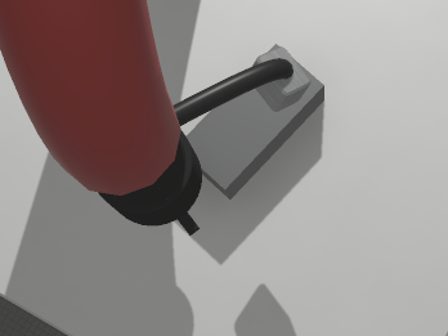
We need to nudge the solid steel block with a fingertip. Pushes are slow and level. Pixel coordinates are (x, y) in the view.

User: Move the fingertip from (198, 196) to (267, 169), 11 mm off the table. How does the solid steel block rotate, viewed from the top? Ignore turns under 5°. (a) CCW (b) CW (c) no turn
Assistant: a
